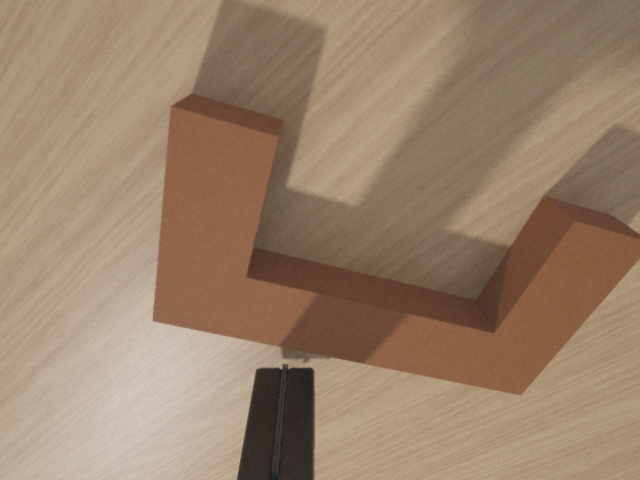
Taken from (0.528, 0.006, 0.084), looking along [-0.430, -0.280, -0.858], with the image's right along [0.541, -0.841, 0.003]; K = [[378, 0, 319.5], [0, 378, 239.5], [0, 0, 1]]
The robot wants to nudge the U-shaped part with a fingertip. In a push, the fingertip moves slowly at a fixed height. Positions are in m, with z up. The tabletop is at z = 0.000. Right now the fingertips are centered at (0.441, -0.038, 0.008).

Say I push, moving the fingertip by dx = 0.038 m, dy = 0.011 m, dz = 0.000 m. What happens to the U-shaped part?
It slides, and turns clockwise by about 20° (seen from above).

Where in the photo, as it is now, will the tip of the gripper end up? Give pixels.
(323, 285)

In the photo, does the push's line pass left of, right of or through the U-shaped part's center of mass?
Left of it

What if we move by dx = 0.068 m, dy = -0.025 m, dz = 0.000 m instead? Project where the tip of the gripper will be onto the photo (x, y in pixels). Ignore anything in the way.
(513, 264)
